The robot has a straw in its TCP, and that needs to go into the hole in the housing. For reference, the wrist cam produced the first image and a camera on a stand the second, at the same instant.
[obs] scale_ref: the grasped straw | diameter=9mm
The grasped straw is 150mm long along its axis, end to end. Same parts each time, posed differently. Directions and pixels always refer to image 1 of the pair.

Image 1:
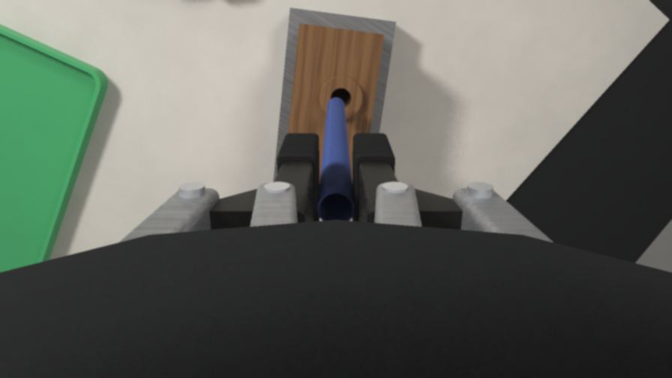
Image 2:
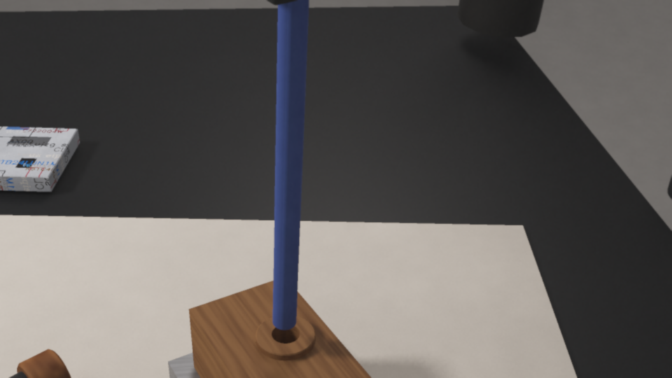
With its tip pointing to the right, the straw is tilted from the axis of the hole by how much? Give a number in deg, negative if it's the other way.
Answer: 0

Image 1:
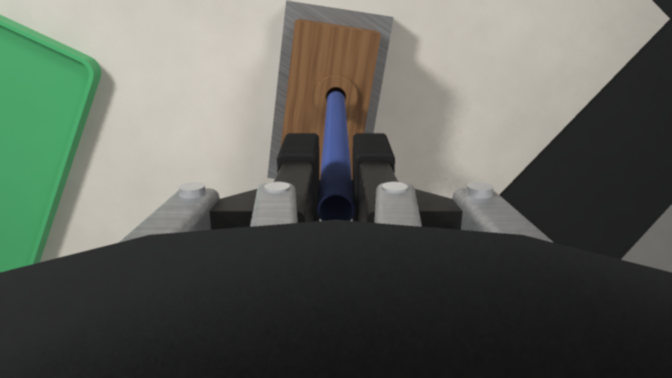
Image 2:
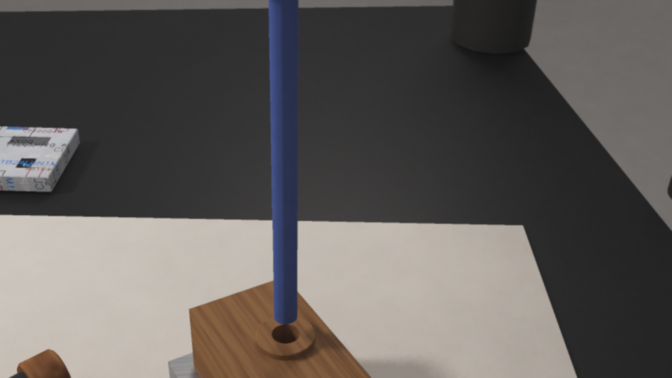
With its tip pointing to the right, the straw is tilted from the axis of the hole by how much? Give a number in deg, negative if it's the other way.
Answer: 0

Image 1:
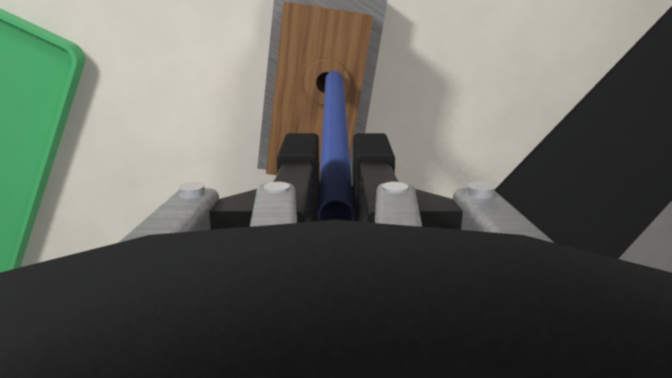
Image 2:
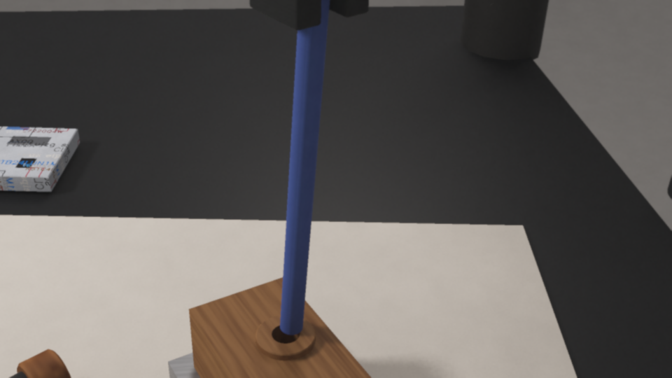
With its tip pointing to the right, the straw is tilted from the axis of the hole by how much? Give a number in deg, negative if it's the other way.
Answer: 0

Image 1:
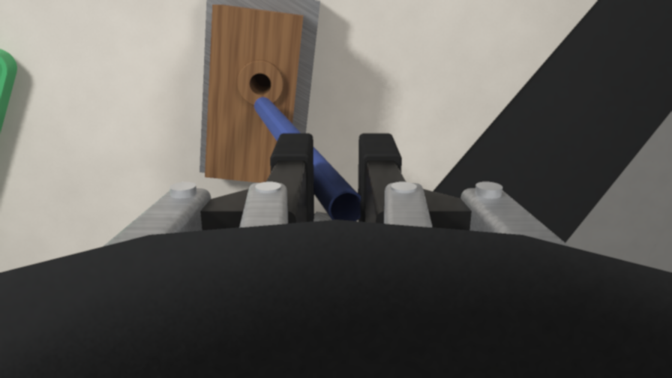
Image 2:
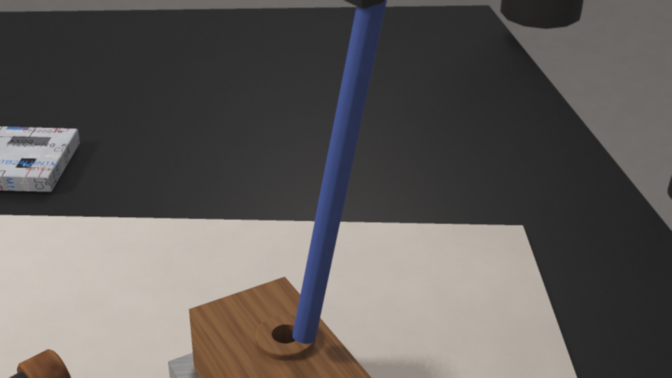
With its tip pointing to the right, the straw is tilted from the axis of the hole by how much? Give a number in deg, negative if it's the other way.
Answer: -12
